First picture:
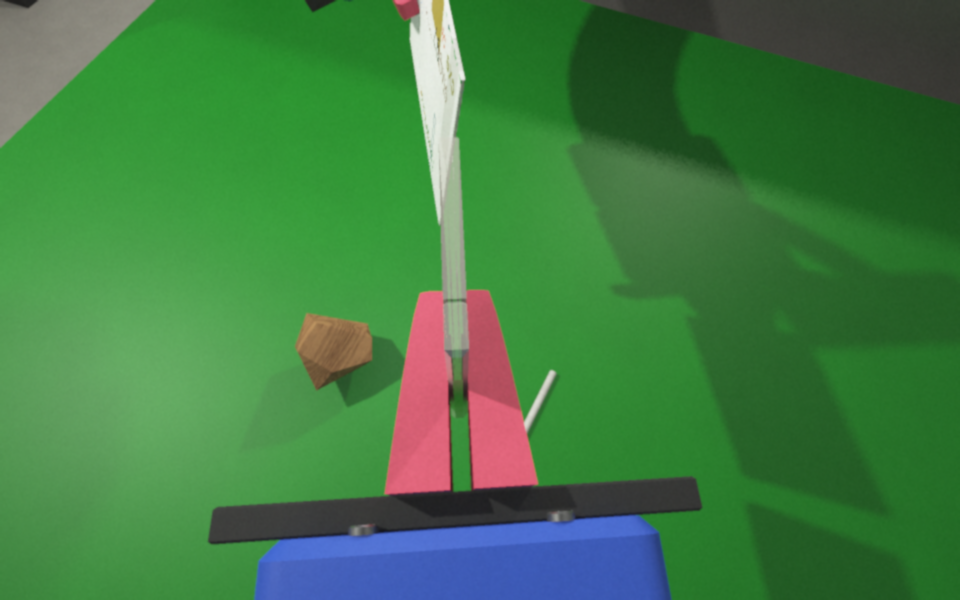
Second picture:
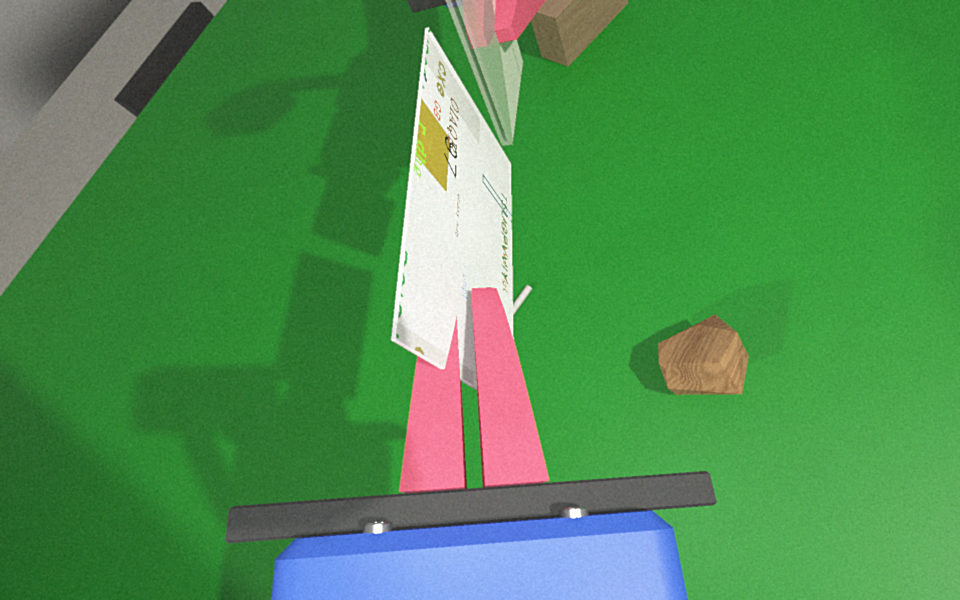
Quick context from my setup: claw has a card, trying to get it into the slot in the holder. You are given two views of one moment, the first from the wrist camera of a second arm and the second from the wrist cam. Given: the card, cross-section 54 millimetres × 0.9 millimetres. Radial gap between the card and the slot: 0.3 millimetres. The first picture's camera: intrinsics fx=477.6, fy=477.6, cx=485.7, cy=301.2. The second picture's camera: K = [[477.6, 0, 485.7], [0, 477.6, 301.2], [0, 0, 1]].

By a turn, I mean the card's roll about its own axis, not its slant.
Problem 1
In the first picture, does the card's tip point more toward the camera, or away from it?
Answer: toward

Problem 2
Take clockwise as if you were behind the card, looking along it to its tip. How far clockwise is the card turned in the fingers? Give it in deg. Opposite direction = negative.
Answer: -26

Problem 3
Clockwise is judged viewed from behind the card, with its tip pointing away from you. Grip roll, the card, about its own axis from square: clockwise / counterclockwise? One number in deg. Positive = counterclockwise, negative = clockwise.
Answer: 26

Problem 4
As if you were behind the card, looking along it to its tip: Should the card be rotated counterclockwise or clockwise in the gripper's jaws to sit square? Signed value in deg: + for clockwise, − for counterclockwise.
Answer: 26
